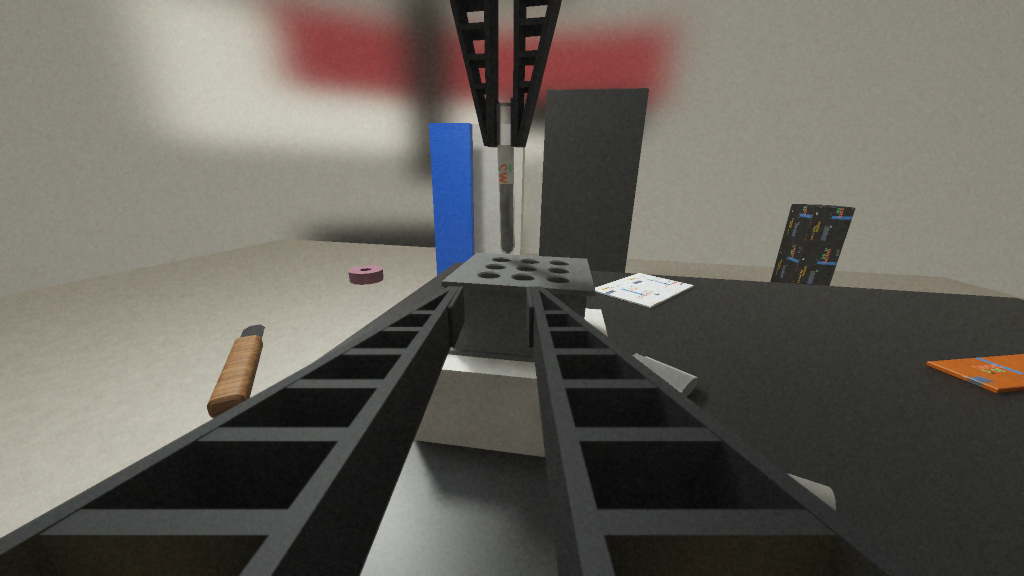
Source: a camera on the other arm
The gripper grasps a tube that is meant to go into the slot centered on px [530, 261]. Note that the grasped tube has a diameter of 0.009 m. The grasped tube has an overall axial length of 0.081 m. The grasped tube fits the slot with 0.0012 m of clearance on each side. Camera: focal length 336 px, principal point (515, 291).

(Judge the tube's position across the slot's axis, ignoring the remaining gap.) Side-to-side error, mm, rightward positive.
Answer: -14.1 mm
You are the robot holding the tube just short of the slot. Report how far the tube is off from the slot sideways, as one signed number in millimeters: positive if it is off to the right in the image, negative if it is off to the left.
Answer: -14.1 mm
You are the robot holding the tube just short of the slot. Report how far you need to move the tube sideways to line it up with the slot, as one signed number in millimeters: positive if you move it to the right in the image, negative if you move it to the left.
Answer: +14.1 mm
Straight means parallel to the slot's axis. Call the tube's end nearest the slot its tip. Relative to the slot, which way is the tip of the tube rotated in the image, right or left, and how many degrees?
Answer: Right, 2.0 degrees
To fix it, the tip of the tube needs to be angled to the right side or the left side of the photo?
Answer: It needs to be angled to the left side.
